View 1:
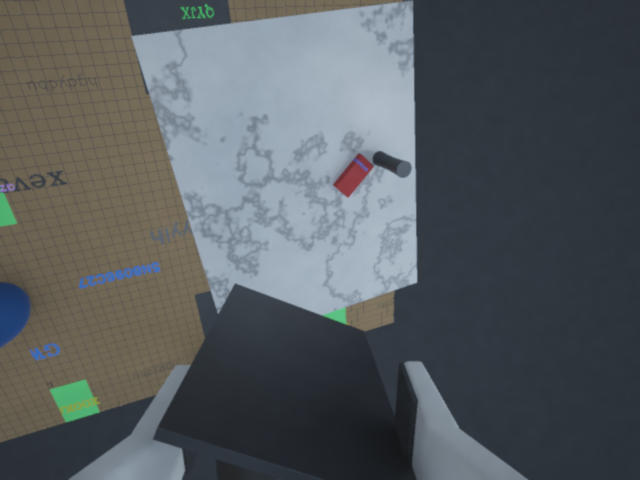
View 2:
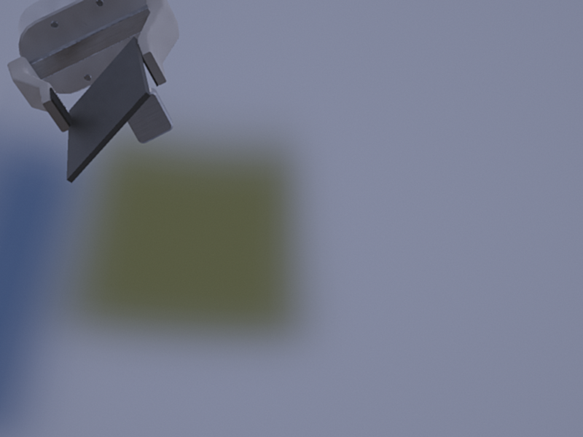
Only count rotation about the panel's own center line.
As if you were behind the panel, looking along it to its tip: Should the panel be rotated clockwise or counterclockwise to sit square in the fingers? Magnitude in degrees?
counterclockwise, 23°
